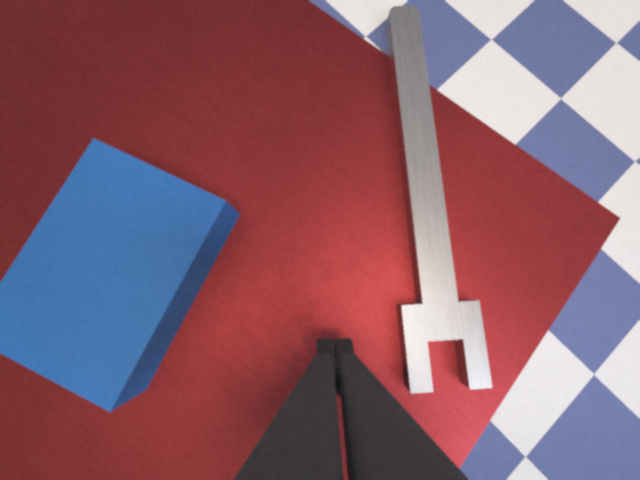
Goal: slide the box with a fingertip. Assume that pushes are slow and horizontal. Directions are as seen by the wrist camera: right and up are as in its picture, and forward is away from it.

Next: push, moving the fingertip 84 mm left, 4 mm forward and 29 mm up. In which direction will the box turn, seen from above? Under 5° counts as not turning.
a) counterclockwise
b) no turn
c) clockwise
b

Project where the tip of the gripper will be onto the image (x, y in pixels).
(135, 277)

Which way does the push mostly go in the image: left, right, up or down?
left

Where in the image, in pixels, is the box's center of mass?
(120, 267)

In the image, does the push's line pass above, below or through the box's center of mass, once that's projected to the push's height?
Through it

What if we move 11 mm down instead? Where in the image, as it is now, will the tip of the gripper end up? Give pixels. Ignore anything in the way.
(334, 376)

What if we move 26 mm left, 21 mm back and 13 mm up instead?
(260, 335)

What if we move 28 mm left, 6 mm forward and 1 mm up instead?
(268, 341)
